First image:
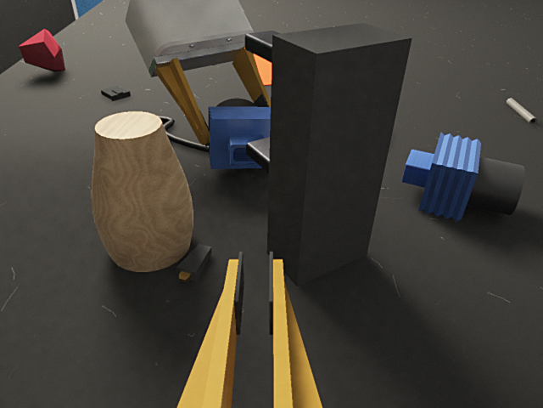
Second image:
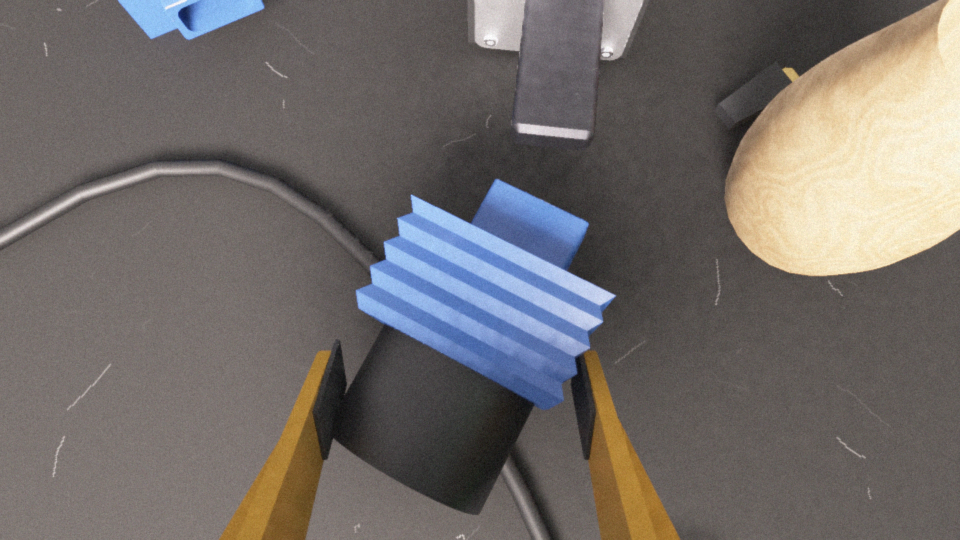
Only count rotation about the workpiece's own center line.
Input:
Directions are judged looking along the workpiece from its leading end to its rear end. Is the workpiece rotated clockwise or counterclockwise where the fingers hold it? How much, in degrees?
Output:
clockwise, 4 degrees
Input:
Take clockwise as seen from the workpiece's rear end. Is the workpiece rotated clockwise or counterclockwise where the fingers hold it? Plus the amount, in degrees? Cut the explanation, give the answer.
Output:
counterclockwise, 4 degrees
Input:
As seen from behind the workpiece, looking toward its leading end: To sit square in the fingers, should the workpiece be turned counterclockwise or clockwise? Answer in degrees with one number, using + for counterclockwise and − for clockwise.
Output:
-4
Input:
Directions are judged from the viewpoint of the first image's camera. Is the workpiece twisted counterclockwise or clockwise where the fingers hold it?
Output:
clockwise
